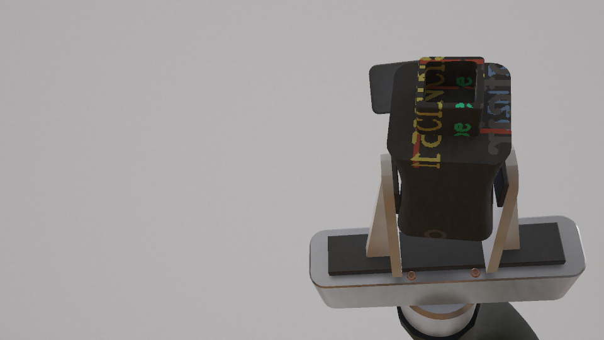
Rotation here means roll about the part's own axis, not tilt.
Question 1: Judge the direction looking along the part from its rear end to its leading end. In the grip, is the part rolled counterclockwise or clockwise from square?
Counterclockwise

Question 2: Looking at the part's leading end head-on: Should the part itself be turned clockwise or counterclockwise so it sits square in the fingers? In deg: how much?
9 degrees counterclockwise

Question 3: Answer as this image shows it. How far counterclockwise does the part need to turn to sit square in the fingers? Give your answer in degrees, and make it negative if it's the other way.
9
